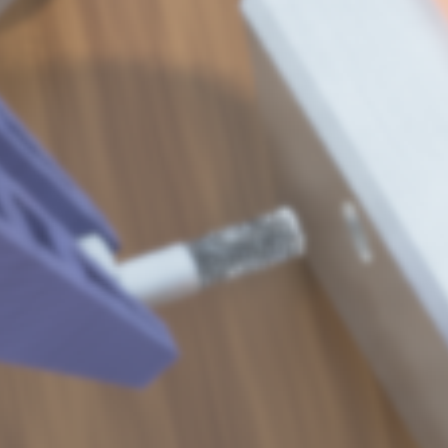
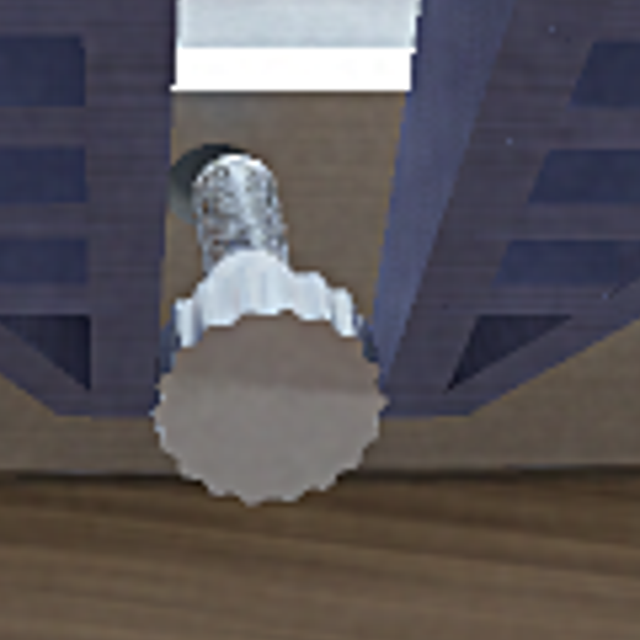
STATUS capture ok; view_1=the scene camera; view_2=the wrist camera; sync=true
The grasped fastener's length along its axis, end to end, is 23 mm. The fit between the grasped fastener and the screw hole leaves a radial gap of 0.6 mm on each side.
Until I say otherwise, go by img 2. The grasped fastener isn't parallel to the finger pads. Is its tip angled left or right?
Left
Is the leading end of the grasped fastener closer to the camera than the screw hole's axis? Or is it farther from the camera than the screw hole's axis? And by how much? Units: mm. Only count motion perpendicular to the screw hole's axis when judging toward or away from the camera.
Closer, 3.5 mm
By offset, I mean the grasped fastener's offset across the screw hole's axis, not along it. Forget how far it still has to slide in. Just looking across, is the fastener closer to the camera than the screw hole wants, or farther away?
closer
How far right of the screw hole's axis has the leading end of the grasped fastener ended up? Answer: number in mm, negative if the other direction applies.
1.2
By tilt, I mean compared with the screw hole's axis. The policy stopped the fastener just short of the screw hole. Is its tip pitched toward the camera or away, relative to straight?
Its tip is pitched away from the camera.
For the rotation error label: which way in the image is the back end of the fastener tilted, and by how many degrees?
Right, 2°
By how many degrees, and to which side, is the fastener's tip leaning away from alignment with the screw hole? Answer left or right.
2 degrees, left
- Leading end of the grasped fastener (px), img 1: (293, 231)
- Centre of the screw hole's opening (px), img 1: (356, 230)
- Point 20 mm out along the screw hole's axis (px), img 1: (163, 300)
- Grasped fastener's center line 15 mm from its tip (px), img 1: (148, 282)
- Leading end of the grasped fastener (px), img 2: (234, 191)
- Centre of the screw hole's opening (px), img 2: (214, 187)
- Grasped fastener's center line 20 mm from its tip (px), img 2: (264, 378)
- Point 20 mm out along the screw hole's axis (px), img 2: (231, 375)
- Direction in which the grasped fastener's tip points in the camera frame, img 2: [-0.04, -0.54, 0.84]
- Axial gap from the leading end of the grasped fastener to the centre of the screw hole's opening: 6.4 mm
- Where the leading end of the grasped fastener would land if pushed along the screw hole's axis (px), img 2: (229, 136)
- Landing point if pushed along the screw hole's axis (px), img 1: (355, 209)
